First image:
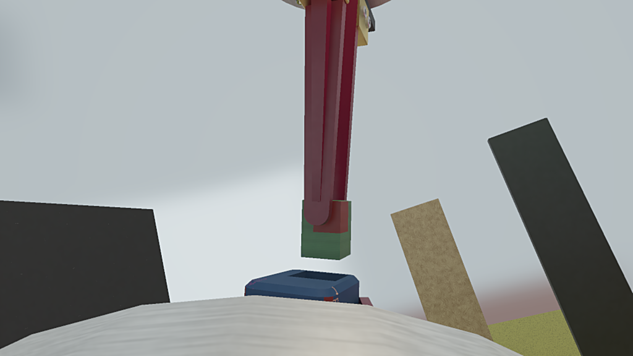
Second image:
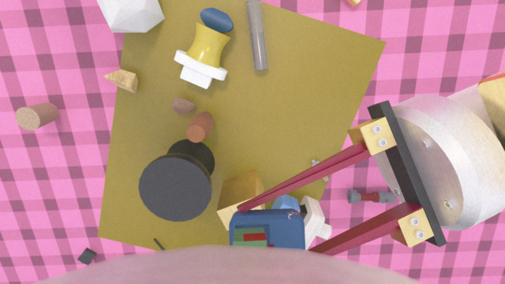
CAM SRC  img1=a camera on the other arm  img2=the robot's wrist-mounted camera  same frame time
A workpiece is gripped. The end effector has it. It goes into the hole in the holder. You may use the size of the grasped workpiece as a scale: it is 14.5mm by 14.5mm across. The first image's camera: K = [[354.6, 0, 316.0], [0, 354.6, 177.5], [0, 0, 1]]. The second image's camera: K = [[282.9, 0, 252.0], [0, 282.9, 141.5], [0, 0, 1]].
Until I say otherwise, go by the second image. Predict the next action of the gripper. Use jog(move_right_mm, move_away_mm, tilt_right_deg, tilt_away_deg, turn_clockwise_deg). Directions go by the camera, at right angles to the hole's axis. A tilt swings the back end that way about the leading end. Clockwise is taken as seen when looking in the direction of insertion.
jog(1.8, 1.6, -4, 0, 0)
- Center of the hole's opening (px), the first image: (319, 275)
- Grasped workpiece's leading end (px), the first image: (326, 256)
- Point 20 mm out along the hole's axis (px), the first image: (321, 219)
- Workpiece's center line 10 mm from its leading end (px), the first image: (327, 228)
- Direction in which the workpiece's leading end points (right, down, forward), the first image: [-0.02, 1.00, -0.07]
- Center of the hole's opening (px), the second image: (253, 241)
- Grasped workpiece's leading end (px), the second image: (249, 242)
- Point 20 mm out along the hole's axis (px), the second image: (251, 256)
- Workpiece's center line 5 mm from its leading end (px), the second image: (249, 246)
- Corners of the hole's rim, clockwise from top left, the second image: (235, 225), (269, 224), (270, 258), (236, 259)
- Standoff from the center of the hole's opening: 7.0 mm
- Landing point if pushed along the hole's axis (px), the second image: (249, 238)
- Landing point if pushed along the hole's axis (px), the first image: (325, 275)
